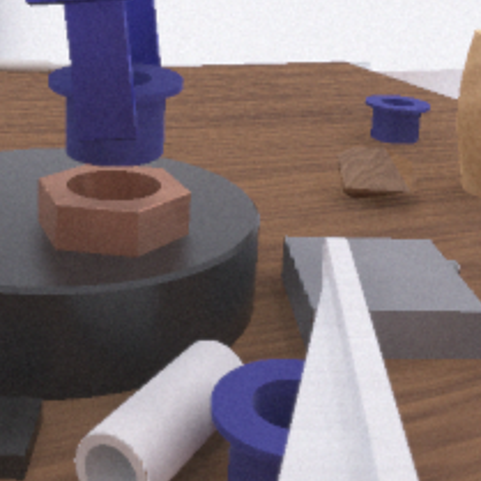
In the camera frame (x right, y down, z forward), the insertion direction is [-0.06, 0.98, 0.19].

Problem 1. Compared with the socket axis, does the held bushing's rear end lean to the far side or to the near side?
Near side

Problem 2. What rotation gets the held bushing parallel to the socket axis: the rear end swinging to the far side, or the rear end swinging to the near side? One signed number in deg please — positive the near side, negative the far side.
-3

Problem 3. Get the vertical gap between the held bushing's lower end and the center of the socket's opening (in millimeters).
12.4

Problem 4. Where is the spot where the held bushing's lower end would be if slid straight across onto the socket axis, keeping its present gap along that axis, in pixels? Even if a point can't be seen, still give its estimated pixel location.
(115, 143)

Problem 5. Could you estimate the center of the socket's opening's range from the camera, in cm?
24.7 cm

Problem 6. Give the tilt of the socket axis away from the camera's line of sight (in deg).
71

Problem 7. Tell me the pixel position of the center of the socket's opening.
(114, 184)

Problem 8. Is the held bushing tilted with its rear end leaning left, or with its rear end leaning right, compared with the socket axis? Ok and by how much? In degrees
1° left

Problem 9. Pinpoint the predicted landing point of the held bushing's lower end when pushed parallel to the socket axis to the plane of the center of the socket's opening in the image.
(113, 192)

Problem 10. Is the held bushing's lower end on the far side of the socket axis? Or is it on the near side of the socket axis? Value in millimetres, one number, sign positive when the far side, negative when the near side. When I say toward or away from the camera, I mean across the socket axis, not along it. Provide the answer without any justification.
-6.9

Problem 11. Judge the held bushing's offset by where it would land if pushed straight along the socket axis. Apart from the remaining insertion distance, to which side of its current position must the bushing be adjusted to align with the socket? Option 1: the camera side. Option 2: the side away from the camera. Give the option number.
2

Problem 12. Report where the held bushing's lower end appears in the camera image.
(114, 150)

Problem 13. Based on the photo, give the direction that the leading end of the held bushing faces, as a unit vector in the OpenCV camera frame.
[-0.06, 0.97, 0.25]
